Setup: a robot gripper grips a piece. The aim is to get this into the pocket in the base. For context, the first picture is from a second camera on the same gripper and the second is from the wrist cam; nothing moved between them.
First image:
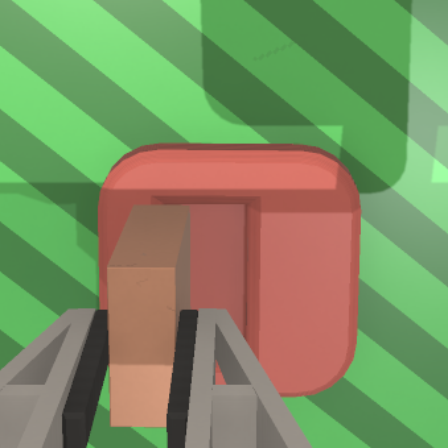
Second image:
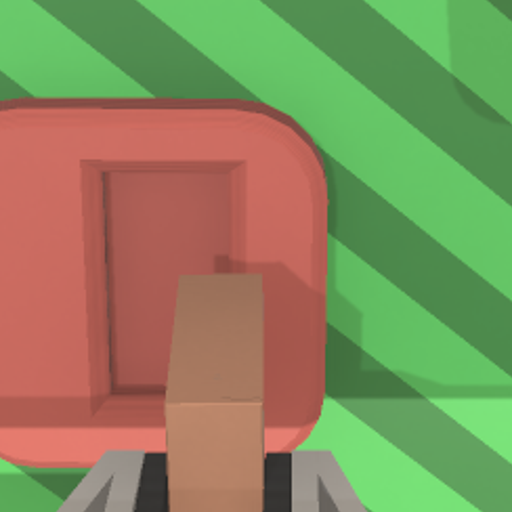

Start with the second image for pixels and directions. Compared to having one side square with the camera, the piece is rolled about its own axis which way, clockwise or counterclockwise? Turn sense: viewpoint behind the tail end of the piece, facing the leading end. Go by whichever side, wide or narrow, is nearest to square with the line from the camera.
Counterclockwise
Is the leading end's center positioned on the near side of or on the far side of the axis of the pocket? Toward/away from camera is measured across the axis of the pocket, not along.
Far side
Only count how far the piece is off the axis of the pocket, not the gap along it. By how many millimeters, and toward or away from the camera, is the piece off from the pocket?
4.1 mm away from the camera.
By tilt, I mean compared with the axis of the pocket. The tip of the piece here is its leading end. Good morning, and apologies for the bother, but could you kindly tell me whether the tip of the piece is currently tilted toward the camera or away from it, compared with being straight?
Toward
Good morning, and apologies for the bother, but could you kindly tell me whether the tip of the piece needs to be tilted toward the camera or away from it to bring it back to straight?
Away
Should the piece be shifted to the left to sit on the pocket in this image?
Yes
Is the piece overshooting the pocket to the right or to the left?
right
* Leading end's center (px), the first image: (162, 272)
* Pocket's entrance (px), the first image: (205, 285)
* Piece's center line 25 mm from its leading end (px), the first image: (145, 337)
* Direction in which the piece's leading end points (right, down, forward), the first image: [0.02, -0.17, 0.99]
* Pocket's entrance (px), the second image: (166, 294)
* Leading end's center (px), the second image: (222, 366)
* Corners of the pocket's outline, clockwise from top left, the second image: (99, 178), (227, 179), (229, 403), (108, 402)
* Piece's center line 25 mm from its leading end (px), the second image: (217, 489)
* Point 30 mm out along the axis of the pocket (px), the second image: (141, 418)
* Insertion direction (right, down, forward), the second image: [0.00, -0.37, 0.93]
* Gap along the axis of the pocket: 7.4 mm
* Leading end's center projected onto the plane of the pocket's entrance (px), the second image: (225, 338)
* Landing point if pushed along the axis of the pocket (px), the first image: (165, 255)
